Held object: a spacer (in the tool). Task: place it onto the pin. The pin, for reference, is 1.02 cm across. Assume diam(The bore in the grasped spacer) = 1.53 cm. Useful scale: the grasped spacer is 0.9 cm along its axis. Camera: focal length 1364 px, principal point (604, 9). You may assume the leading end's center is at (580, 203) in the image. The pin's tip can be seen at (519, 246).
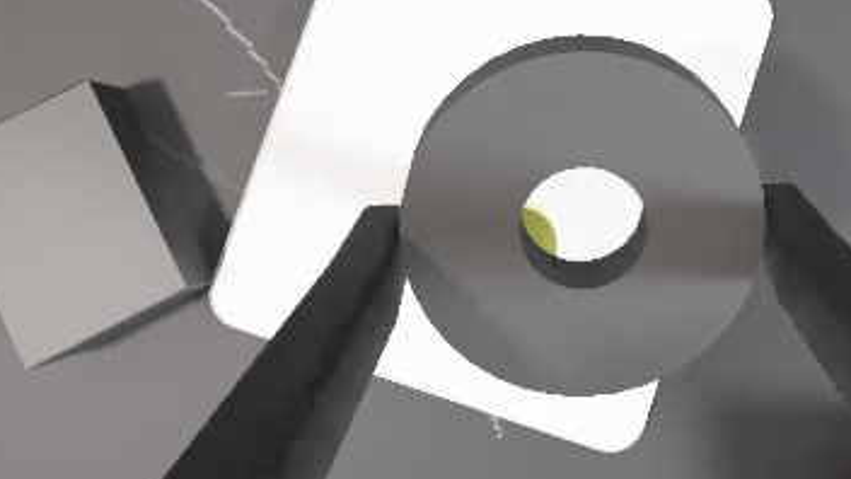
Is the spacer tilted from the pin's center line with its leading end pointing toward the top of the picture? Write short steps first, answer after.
Leading end at (580, 203)
10 mm back along its center line: (584, 233)
If it were straight, that would be at (583, 204)
The difference has a component of 29.3 px toward the bottom of the picture
At about 8.59 px/mm, that's 29.3 / 8.59 = 3.4 mm
Its rear end leans asin(3.4 / 10) = 20° that way, so its leading end points toward the top of the picture
Final answer: yes
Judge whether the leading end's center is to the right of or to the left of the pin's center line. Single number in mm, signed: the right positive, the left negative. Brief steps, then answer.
Leading end at (580, 203), pin at (519, 246)
Gap along the axis ≈ 14.9 mm
Pushed straight on, it lands at (577, 202)
Its miss has a component of 57.7 px to the right
Scale that way ≈ 7.39 px/mm
Offset = 57.7 / 7.39 = 7.8 mm
Final answer: 7.8
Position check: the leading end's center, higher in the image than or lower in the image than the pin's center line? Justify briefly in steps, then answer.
Leading end at (580, 203), pin at (519, 246)
Gap along the axis ≈ 14.9 mm
Pushed straight on, it lands at (577, 202)
Its miss has a component of 43.9 px toward the top of the picture
Scale that way ≈ 7.47 px/mm
Offset = 43.9 / 7.47 = 5.9 mm
Final answer: higher
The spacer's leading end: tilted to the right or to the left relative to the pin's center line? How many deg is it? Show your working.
Leading end at (580, 203)
10 mm back along its center line: (584, 233)
If it were straight, that would be at (583, 204)
The difference has a component of 0.9 px to the right
At about 8.48 px/mm, that's 0.9 / 8.48 = 0.1 mm
Its rear end leans asin(0.1 / 10) = 1° that way, so its leading end points to the left
Final answer: 1° left
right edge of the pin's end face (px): (557, 246)
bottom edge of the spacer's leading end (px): (578, 363)
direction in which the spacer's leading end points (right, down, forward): [-0.05, -0.22, 0.97]
